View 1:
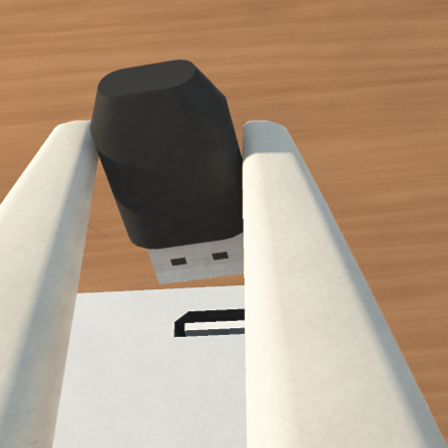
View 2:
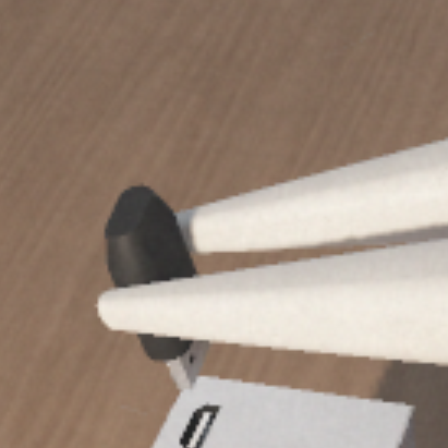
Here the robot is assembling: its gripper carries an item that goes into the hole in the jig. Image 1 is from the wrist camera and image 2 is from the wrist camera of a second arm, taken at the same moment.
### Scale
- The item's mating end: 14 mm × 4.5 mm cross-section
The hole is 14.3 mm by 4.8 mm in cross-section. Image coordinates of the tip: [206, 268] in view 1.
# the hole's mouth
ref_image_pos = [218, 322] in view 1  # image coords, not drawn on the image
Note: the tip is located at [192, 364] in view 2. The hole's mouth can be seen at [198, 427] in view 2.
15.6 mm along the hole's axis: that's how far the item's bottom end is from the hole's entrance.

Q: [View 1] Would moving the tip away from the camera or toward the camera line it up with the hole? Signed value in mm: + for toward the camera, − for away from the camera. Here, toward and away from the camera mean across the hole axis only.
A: -1
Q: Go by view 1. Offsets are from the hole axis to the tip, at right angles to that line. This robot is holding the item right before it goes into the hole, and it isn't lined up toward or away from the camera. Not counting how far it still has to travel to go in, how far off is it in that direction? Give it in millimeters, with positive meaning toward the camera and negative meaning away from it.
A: +1 mm
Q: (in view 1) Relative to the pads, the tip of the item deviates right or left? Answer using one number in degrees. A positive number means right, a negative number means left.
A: 12
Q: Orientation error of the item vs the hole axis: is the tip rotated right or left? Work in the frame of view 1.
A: Right
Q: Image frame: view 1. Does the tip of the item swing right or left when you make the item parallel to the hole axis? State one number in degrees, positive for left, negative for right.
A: 6
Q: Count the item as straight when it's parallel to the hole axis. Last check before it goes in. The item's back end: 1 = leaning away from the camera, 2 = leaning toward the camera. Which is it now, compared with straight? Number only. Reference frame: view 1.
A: 1
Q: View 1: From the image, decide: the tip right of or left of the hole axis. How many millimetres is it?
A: 0 mm
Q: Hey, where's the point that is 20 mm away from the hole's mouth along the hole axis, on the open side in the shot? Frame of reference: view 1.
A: [205, 245]
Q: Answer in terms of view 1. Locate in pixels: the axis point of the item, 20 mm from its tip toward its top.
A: [174, 165]
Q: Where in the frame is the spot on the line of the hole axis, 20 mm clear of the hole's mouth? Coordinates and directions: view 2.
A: [185, 342]
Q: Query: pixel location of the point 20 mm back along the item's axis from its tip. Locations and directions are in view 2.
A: [157, 280]
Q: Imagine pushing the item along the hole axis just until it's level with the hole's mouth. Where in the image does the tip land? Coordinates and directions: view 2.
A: [202, 429]
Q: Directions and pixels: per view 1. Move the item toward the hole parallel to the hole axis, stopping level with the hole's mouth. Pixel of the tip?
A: [217, 327]
